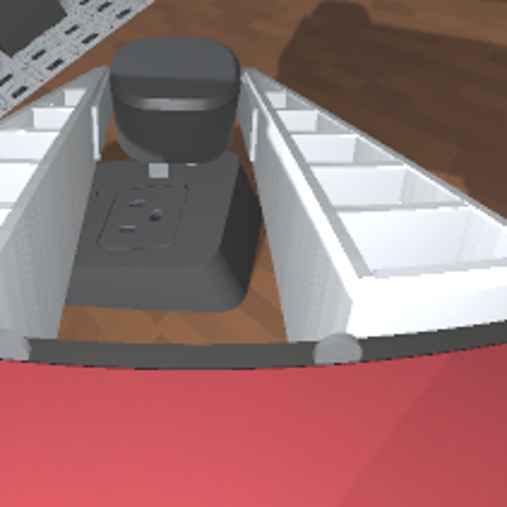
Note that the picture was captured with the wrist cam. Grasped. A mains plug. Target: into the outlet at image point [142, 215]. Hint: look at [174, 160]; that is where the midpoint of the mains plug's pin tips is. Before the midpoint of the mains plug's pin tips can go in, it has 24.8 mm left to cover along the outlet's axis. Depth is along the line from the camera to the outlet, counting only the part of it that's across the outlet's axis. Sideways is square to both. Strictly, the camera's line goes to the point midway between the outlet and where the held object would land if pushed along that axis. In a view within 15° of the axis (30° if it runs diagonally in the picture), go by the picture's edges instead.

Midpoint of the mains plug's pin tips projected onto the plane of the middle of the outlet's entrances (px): [200, 205]
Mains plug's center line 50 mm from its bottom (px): [175, 68]
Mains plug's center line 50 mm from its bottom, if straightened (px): [110, 45]
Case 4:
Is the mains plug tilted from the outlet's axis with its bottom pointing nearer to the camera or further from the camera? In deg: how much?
Further, 25 deg
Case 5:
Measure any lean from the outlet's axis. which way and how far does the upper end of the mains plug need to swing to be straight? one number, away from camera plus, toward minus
+25°
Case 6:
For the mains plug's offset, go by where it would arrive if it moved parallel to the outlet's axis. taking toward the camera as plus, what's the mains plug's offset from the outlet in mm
+11.8 mm
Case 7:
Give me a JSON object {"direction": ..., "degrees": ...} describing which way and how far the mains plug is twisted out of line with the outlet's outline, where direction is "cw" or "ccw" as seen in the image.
{"direction": "ccw", "degrees": 12}
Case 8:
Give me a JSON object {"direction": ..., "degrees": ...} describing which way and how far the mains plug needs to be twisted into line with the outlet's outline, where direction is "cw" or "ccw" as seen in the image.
{"direction": "cw", "degrees": 12}
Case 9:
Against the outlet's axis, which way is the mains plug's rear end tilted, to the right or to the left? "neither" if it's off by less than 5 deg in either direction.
Right
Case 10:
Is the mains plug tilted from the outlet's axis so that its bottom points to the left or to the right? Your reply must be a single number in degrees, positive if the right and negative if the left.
-13
